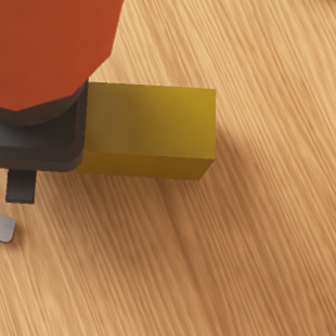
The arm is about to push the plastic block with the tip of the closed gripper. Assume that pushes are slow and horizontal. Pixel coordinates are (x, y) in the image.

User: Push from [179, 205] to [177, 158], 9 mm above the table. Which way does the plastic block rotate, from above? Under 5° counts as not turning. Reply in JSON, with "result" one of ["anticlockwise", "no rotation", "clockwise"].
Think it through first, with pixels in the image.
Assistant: In the image, it goes mostly up.
The center of mass is at [143, 133]. Projected to the push's height, it's at [140, 140].
The push's line passes right of the center of mass.
Pushing up, right of the center of mass, turns it counterclockwise.
Answer: {"result": "anticlockwise"}
